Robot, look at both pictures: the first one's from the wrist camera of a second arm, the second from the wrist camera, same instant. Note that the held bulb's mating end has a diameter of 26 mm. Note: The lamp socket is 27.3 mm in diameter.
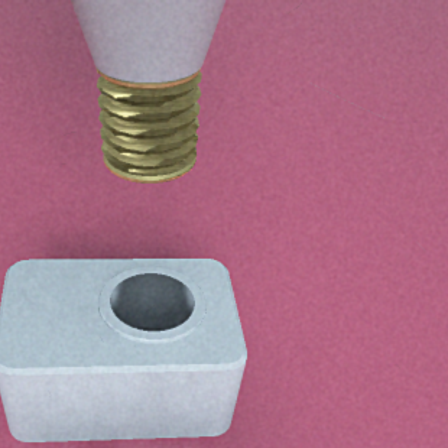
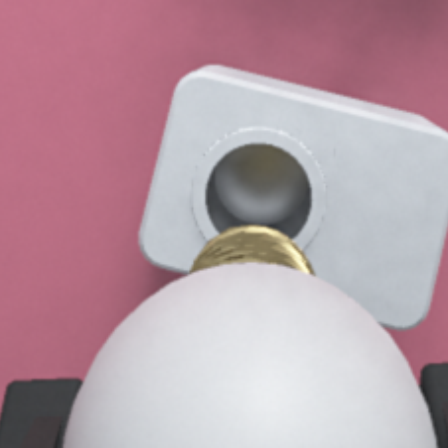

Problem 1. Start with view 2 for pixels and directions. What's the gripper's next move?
Swing the held bulb's tail end 2° left, pivoting on its leading end. Shift the held bulb 7.7 mm up in the image. Then push it straight in.
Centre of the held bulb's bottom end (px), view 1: (149, 160)
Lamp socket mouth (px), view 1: (152, 300)
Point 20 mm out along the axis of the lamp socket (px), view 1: (155, 251)
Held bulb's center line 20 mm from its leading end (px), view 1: (149, 85)
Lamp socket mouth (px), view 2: (258, 197)
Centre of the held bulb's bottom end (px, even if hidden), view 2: (251, 290)
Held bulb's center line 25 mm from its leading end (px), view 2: (251, 349)
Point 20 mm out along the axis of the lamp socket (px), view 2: (255, 216)
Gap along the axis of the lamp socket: 45.2 mm
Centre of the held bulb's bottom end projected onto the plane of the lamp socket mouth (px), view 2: (259, 228)
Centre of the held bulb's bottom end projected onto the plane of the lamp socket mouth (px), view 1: (144, 285)
